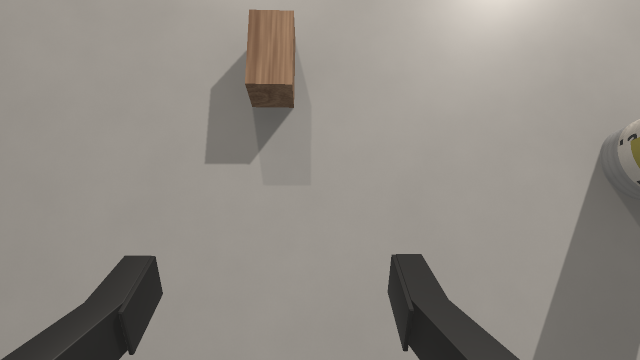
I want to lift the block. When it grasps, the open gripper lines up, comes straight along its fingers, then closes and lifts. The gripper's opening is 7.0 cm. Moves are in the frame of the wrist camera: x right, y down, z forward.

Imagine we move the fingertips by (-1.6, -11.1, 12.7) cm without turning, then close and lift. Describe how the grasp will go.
It's held firmly, and lifts cleanly.

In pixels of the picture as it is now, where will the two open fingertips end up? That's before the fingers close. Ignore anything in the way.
(216, 47) and (329, 49)

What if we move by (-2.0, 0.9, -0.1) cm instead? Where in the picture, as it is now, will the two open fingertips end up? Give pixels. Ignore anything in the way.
(91, 305) and (323, 303)

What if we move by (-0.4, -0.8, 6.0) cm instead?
(204, 225) and (358, 225)

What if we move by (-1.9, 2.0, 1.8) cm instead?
(124, 320) and (325, 318)

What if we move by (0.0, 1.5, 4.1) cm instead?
(200, 287) and (371, 286)
